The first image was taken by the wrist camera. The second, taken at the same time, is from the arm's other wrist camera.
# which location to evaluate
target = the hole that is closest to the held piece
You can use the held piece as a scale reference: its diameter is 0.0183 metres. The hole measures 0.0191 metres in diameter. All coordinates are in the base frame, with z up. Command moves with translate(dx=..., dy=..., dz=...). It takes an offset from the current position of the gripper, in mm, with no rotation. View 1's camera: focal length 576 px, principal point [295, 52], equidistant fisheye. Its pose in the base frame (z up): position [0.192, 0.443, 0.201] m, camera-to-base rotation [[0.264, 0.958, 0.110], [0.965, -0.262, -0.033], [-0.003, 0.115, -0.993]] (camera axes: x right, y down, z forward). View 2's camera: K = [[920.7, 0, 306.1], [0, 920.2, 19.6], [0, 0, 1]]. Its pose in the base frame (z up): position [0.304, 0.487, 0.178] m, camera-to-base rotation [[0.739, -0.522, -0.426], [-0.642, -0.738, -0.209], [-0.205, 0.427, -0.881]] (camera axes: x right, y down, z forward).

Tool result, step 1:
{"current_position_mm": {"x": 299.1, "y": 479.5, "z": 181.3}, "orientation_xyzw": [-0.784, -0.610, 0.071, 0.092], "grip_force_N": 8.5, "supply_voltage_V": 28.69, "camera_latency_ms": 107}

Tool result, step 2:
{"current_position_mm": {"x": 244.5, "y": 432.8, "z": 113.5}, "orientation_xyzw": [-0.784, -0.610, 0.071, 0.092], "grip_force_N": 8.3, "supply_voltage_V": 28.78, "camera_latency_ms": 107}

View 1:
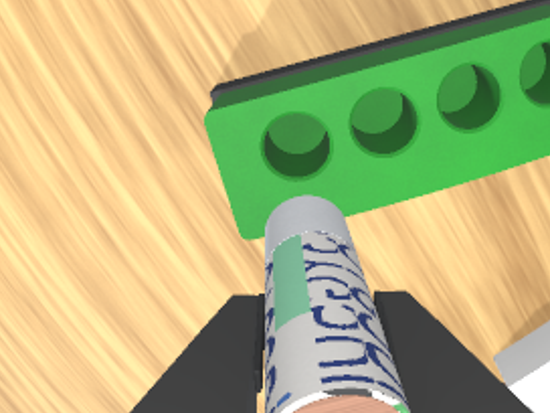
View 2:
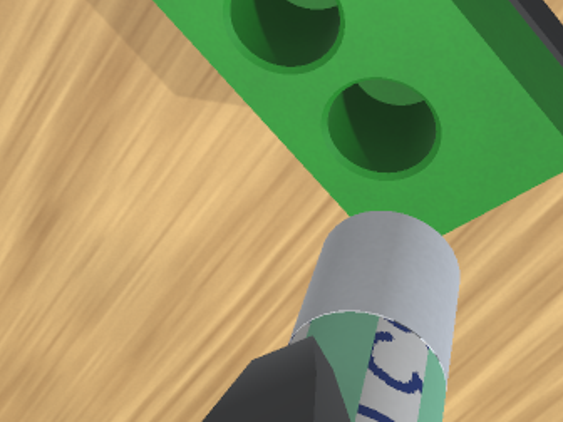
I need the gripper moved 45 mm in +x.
translate(dx=45.0, dy=0.0, dz=0.0)

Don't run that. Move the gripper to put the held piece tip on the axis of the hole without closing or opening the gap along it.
translate(dx=-8.5, dy=0.2, dz=0.0)

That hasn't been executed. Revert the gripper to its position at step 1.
translate(dx=54.6, dy=46.7, dz=67.8)
